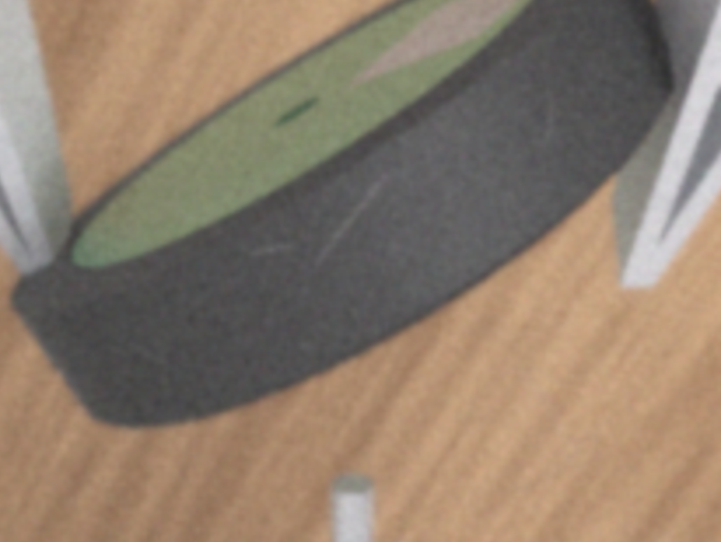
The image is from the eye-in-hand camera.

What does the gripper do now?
Tilt the grasped wheel's back end 29° to the right and 3° nearer to the camera, pivoting on its leading end. Move the grasped wheel 0.6 mm to the left and 7.6 mm nearer to the camera. Then guide it straight on.
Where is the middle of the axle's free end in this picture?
[352, 484]
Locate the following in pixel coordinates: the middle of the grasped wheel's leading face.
[361, 236]
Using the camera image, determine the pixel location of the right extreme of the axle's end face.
[374, 484]
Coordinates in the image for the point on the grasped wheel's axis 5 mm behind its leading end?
[328, 173]
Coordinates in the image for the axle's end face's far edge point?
[352, 473]
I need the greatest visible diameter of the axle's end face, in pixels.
43
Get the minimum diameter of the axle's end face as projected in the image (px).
21
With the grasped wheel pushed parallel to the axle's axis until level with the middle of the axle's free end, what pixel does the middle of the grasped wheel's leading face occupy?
[360, 437]
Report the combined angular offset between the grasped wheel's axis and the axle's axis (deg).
29
